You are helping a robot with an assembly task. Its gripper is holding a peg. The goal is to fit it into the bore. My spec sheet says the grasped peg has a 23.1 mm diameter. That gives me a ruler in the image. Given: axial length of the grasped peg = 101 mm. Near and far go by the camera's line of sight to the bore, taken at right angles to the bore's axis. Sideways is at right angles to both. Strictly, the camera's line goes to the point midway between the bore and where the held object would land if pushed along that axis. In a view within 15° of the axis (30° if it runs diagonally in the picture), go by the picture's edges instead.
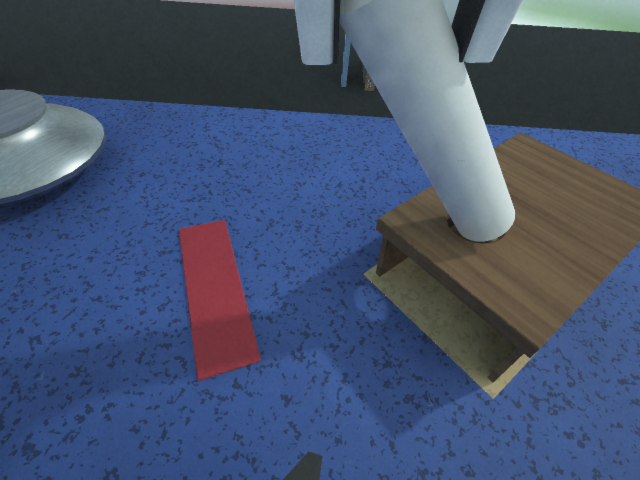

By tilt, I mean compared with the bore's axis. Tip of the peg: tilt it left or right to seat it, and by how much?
Left by 26°
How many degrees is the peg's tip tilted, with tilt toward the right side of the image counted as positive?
26°
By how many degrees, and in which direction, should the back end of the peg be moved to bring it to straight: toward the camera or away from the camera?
22°, away from the camera
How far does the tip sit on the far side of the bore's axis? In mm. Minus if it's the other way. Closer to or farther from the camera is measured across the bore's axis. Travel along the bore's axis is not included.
-4
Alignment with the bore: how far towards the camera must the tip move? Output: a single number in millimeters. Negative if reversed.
-4
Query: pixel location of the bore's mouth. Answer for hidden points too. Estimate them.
x=475, y=221
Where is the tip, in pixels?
x=484, y=218
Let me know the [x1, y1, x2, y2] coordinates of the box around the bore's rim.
[447, 202, 503, 241]
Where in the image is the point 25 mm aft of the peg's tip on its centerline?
x=467, y=181
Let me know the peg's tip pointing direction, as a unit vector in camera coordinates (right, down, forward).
[0.56, 0.51, 0.65]
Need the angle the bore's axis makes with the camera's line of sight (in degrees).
49
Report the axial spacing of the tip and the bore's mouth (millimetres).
7
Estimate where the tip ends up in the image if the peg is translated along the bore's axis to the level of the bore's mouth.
x=479, y=228
